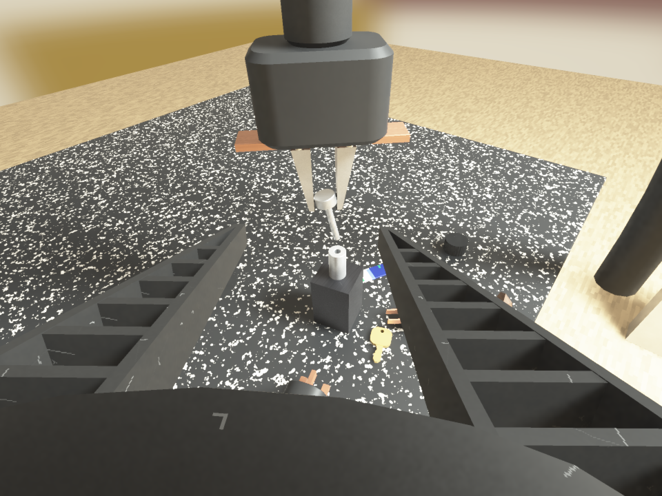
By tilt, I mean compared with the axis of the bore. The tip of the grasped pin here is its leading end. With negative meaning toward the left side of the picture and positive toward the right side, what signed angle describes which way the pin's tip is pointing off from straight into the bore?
+12°
